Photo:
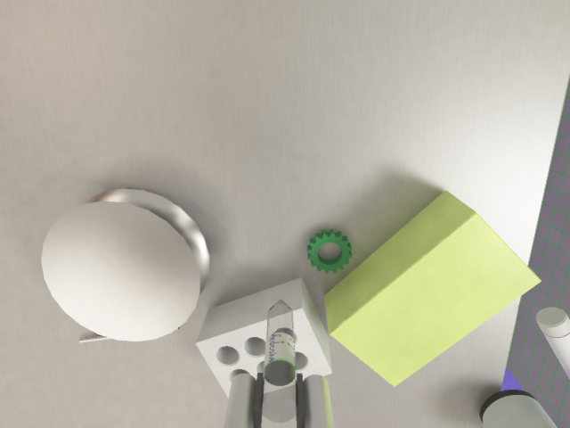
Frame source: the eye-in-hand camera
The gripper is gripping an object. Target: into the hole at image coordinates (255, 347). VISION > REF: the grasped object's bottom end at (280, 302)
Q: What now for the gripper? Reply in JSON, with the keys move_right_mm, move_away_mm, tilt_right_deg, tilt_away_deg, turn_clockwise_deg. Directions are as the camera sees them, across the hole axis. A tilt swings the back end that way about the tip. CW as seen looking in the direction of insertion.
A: {"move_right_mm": -11.2, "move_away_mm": 35.0, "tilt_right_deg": -2, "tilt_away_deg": 2, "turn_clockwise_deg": 0}
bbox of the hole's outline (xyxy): [243, 337, 266, 356]
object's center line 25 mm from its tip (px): (280, 331)
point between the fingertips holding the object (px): (279, 386)
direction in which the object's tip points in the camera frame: [0.00, -0.32, 0.95]
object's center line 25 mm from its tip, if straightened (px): (278, 332)
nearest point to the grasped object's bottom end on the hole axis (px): (254, 351)
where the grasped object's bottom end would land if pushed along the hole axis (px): (280, 298)
